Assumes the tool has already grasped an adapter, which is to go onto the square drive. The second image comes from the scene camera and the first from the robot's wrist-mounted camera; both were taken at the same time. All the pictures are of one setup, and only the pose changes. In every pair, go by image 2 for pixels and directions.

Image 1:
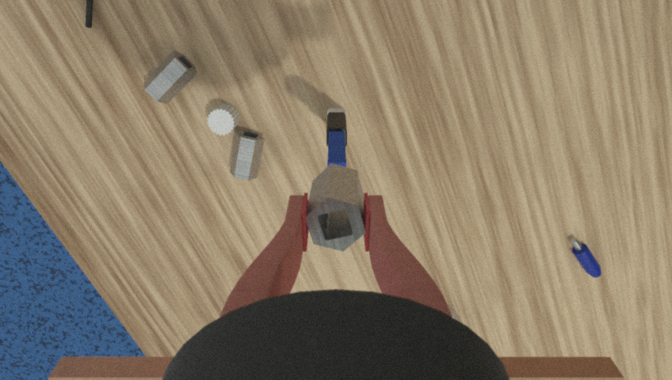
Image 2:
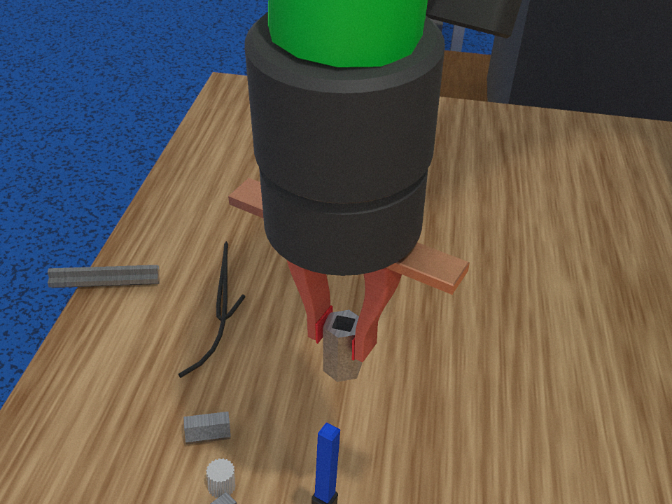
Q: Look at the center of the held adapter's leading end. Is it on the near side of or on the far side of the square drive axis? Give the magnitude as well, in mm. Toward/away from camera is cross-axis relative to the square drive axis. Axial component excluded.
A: Far side, 8.2 mm

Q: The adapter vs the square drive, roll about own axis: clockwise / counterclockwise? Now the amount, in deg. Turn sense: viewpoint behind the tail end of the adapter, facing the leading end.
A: Counterclockwise, 14.9°

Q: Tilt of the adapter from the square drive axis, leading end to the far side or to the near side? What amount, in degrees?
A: Near side, 0.1°

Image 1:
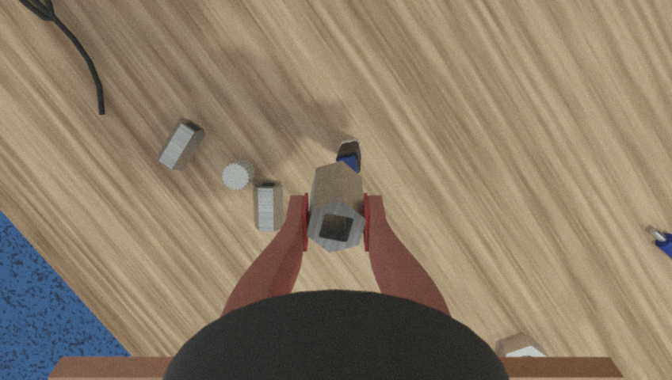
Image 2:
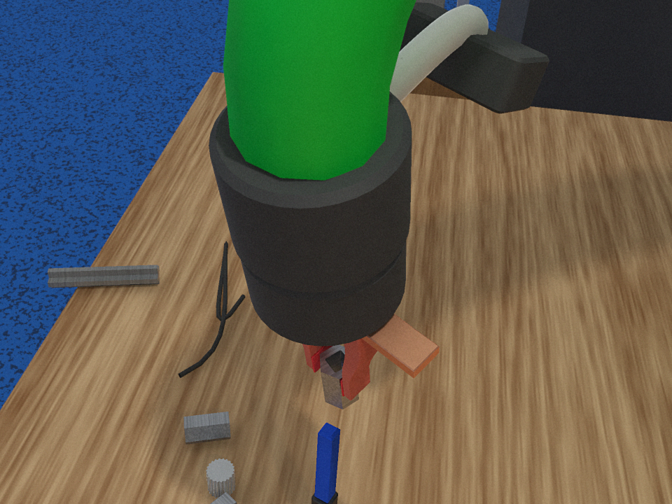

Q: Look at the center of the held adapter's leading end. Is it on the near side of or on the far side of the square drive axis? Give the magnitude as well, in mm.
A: Far side, 8.4 mm

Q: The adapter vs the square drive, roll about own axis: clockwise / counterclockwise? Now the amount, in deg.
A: Clockwise, 26.0°

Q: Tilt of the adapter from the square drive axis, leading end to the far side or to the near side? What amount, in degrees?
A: Far side, 12.4°

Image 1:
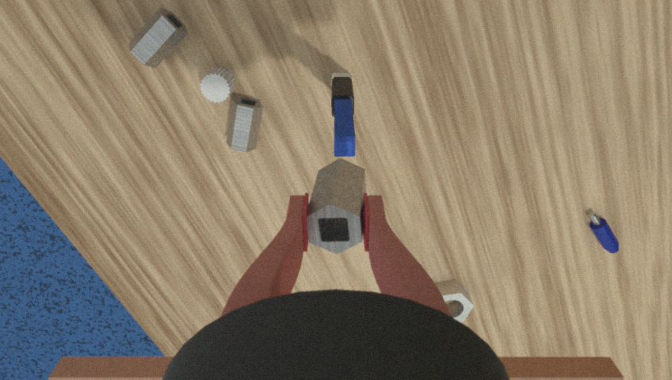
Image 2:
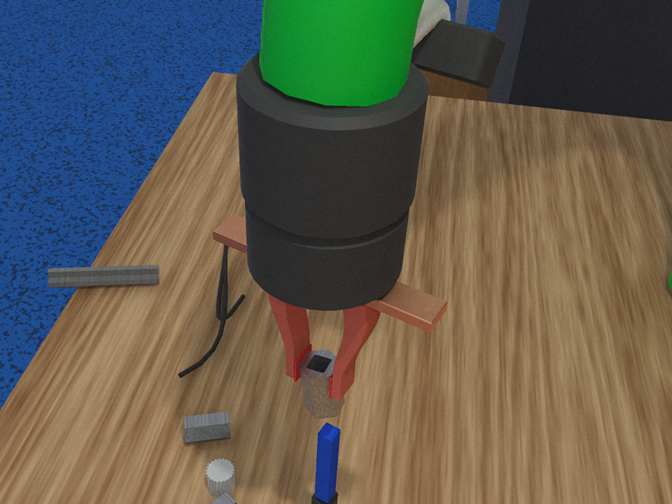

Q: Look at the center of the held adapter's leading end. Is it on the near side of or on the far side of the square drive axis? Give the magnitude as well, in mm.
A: Near side, 3.1 mm

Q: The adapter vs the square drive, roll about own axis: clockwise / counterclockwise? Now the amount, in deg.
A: Counterclockwise, 5.1°

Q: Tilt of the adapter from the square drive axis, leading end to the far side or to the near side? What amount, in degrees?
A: Far side, 1.2°

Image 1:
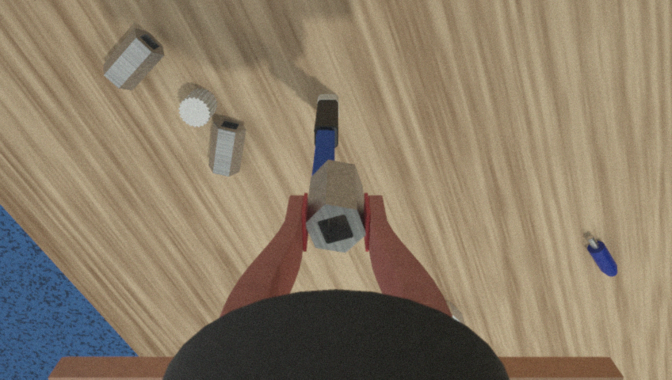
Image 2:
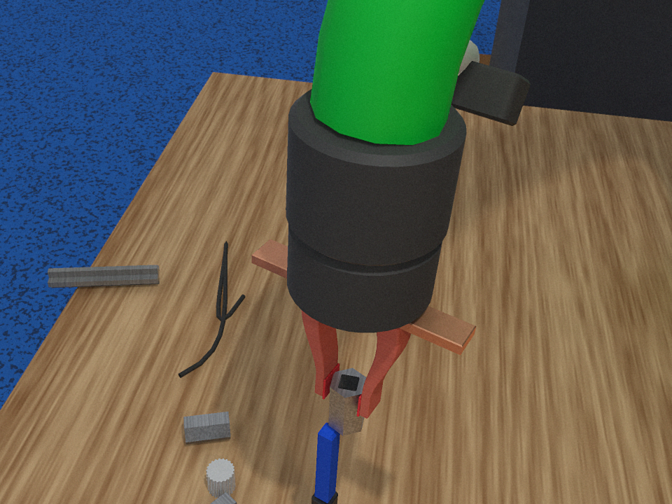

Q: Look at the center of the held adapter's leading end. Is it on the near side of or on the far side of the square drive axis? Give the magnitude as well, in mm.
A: Far side, 4.6 mm

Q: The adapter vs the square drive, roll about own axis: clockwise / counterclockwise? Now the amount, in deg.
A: Counterclockwise, 18.8°

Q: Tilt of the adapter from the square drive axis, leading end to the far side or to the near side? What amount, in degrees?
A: Far side, 1.1°
